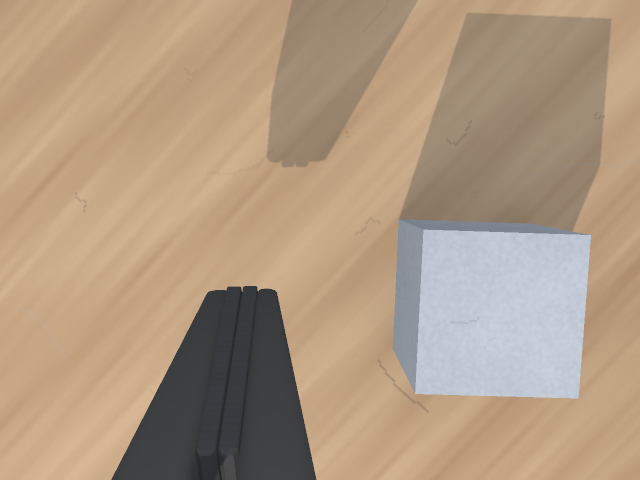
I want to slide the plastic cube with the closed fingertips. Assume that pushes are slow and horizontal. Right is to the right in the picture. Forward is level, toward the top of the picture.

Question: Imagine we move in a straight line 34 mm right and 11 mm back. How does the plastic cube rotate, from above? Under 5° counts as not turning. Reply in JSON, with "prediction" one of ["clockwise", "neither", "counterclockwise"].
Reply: {"prediction": "counterclockwise"}

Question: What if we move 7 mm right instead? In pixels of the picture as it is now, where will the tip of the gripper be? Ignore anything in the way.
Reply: (289, 307)
